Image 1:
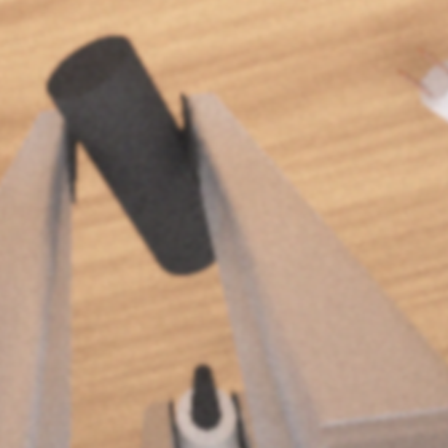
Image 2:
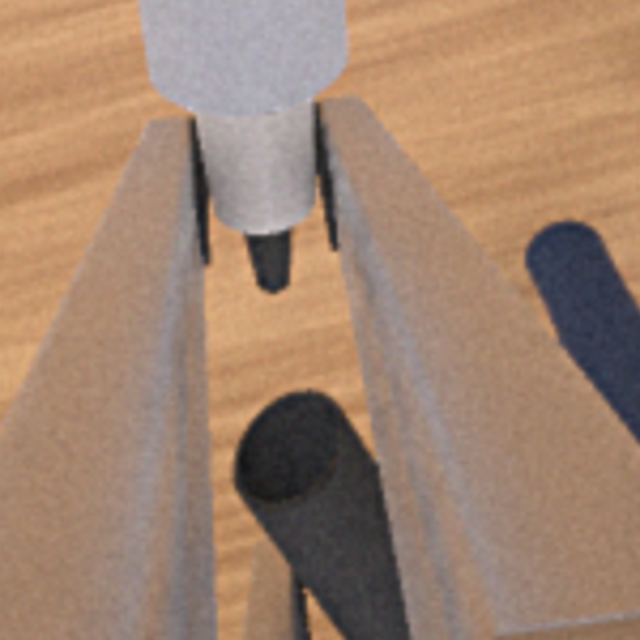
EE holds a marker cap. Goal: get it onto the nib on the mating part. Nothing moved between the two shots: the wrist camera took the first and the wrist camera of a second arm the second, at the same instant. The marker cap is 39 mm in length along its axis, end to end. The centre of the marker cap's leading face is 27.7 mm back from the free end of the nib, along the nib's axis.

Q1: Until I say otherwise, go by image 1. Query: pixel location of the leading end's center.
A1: (194, 238)
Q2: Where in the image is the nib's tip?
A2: (203, 373)
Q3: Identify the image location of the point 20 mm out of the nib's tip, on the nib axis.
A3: (197, 289)
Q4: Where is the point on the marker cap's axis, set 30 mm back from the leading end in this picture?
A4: (115, 109)
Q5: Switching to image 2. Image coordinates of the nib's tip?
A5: (273, 280)
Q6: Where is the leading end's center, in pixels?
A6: (287, 446)
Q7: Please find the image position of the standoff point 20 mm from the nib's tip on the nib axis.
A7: (289, 423)
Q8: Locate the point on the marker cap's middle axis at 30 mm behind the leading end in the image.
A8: (393, 599)
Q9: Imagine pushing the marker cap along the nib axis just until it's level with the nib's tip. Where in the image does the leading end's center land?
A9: (266, 257)
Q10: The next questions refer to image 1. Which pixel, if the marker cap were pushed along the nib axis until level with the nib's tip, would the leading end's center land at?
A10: (202, 353)
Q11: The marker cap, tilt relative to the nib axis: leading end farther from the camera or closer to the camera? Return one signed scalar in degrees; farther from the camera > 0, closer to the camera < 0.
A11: 2
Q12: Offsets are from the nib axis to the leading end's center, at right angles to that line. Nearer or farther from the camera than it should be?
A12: farther
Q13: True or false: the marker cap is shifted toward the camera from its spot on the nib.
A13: False
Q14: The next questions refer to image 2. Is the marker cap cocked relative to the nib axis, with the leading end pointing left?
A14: Yes
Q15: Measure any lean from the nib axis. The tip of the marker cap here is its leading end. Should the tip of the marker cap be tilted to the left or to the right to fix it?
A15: The tip should be tilted to the right.
